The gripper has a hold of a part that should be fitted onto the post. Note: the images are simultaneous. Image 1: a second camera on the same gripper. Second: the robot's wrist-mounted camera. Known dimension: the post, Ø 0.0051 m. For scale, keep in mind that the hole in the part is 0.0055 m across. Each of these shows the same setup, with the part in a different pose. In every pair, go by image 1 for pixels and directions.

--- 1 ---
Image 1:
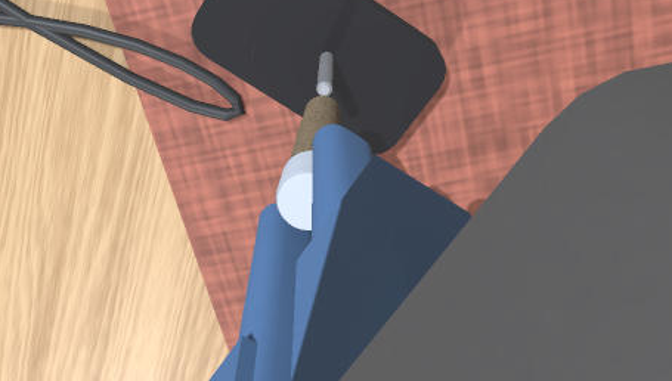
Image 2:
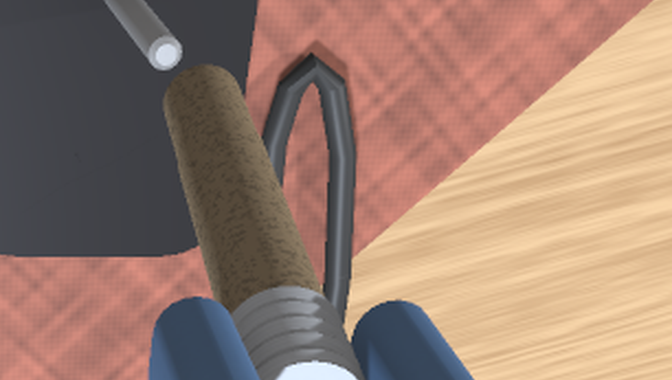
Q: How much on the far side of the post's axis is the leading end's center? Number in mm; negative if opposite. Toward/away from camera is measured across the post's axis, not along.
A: -0.1
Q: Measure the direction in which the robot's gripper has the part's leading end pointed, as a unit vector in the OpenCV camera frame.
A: [0.05, -0.25, 0.97]

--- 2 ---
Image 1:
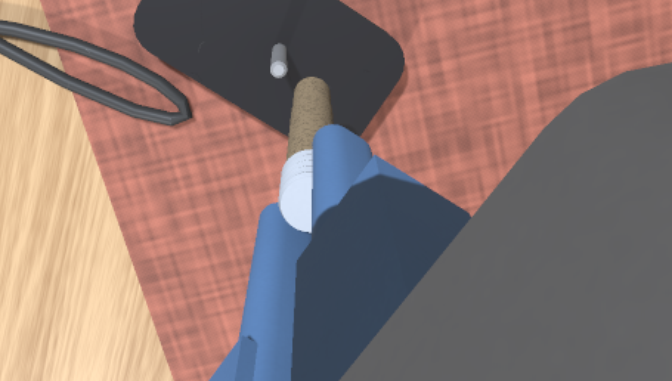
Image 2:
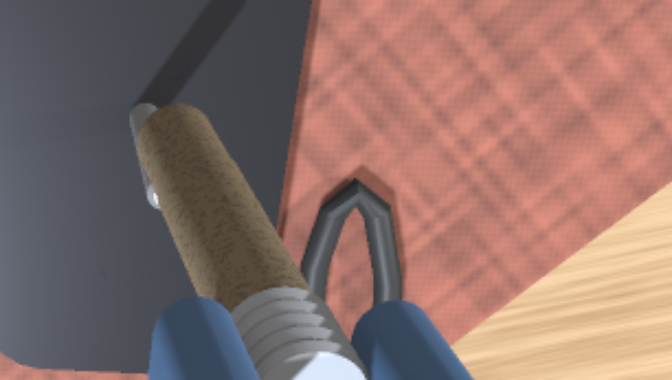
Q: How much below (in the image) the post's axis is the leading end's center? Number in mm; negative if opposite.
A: 5.6
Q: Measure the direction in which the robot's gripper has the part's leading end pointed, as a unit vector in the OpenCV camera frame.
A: [0.00, -0.33, 0.94]

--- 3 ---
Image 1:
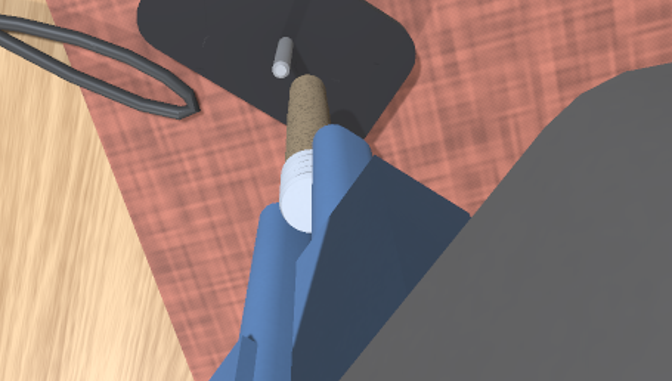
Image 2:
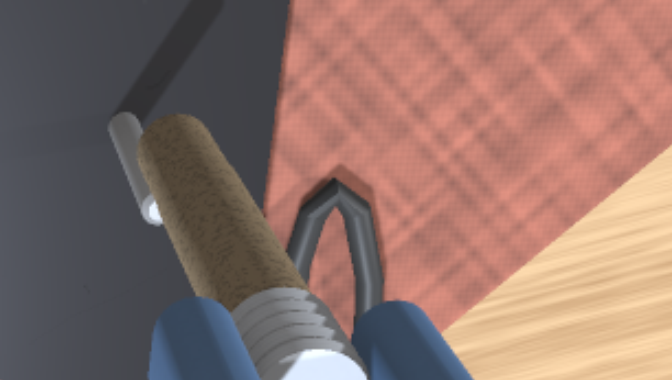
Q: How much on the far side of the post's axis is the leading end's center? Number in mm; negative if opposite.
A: 4.9
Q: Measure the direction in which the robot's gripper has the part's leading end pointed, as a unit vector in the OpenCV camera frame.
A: [-0.02, -0.34, 0.94]

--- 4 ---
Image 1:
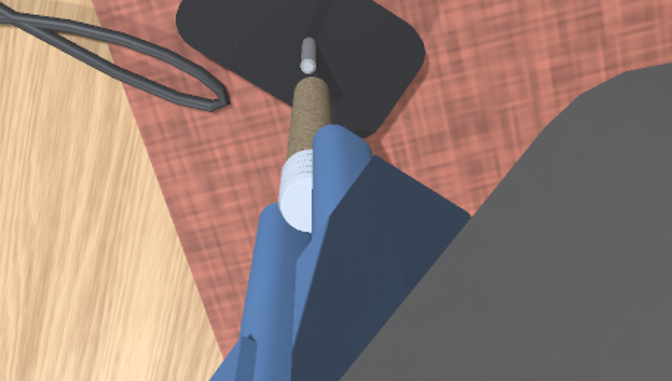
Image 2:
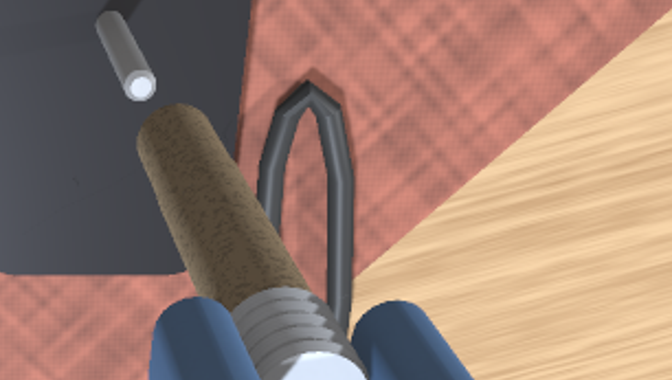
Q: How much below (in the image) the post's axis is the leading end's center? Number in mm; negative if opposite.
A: 0.9
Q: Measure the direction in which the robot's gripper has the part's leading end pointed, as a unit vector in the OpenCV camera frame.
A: [0.00, -0.33, 0.94]

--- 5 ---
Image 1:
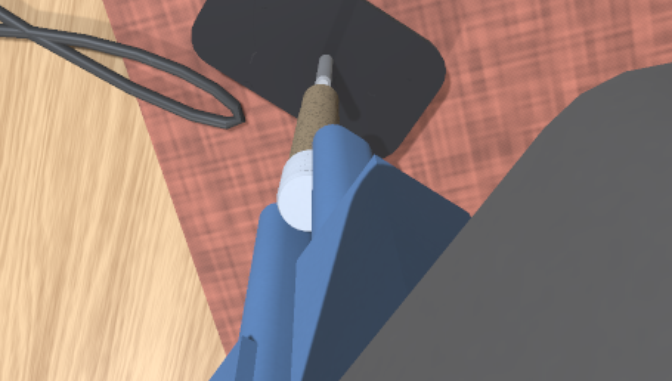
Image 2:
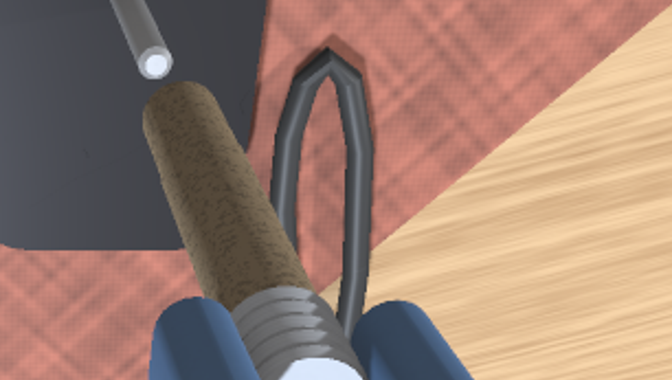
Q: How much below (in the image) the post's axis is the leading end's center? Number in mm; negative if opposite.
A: 0.0
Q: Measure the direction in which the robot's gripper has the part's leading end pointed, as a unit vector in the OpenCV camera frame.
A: [0.04, -0.30, 0.95]
